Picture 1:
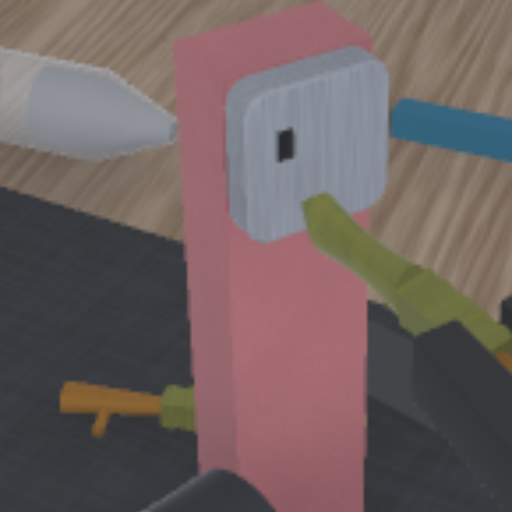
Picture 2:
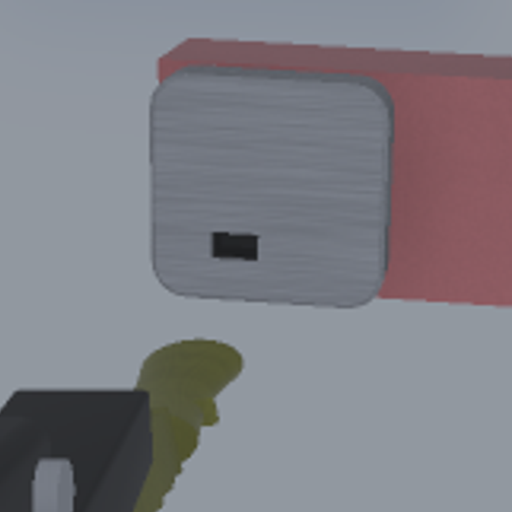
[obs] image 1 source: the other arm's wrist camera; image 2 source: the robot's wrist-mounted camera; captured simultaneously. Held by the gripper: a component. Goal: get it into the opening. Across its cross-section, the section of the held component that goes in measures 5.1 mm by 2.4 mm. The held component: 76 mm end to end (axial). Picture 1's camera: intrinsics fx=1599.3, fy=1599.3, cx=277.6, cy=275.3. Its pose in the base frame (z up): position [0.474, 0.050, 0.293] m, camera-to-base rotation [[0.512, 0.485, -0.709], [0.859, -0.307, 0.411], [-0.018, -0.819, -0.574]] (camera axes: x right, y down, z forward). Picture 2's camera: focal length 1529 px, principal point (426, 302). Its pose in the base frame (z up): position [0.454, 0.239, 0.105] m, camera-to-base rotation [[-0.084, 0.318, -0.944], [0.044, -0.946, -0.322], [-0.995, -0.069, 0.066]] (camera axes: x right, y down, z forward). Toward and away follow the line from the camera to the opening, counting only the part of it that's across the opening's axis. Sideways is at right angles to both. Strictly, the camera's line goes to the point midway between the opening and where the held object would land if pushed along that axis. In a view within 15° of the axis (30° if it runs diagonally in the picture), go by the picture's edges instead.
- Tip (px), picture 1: (308, 210)
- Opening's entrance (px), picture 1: (285, 145)
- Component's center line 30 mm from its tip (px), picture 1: (414, 296)
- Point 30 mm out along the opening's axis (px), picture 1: (376, 221)
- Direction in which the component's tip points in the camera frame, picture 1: [-0.54, -0.48, 0.69]
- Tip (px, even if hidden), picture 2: (200, 354)
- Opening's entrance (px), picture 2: (235, 246)
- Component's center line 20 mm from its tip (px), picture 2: (162, 410)
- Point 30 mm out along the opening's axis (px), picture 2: (183, 318)
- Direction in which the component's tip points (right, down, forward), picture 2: [0.07, -0.28, 0.96]
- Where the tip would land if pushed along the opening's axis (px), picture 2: (234, 301)
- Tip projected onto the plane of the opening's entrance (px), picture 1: (247, 157)
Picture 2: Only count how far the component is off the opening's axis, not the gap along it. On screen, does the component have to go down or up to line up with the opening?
Up
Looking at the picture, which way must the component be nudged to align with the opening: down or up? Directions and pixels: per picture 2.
Up
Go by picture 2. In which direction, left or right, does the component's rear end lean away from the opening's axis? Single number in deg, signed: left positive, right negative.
-1
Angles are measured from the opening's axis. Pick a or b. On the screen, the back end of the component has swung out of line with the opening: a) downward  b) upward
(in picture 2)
b
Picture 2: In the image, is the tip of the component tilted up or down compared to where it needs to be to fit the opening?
down
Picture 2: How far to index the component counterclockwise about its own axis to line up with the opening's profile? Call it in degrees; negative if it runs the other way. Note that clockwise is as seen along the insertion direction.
-13
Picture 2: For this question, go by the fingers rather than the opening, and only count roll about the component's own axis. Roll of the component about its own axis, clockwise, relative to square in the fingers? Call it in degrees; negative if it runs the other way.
-10
